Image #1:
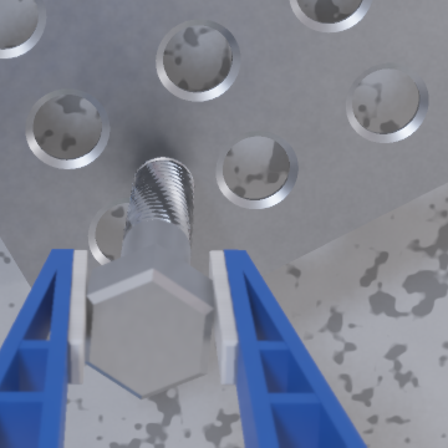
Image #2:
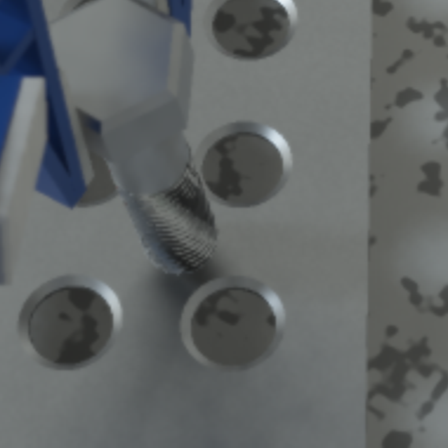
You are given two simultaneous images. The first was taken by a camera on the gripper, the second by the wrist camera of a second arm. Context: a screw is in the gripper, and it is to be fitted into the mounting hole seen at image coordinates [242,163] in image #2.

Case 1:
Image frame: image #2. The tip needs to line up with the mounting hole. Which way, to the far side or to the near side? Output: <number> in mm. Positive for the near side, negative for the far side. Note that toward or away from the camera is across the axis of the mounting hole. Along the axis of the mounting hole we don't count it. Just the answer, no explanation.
-12.3
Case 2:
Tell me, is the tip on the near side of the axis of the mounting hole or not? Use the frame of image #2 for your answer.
Yes
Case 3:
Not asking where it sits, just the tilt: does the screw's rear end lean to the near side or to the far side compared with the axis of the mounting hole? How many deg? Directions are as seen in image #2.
Near side, 6°
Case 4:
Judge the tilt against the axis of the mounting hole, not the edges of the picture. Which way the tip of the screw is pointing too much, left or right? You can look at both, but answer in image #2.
It points too much to the right.
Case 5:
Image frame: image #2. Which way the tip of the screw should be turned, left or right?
It should be turned to the left.
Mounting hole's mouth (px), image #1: (257, 170)
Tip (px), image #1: (163, 185)
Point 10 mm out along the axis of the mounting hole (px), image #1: (267, 192)
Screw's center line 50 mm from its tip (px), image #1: (147, 332)
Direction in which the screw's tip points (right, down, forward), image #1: [0.08, -0.29, 0.95]
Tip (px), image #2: (181, 239)
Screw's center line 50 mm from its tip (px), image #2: (111, 63)
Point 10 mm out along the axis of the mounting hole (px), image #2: (236, 123)
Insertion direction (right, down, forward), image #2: [0.06, 0.65, 0.76]
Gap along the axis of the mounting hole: 4.4 mm
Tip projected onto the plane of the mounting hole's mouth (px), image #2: (184, 256)
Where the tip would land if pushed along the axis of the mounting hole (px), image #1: (161, 175)
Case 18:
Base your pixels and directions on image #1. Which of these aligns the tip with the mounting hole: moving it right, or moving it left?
Right
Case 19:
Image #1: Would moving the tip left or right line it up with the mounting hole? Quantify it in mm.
Right, 14.9 mm
